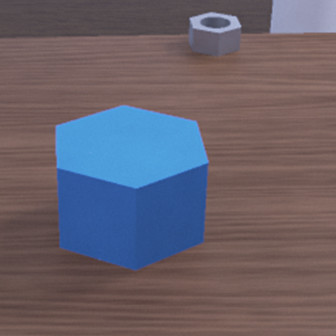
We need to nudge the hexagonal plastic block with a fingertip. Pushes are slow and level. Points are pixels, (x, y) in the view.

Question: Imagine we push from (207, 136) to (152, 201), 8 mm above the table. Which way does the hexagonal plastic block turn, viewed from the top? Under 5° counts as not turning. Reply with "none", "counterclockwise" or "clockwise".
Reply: clockwise
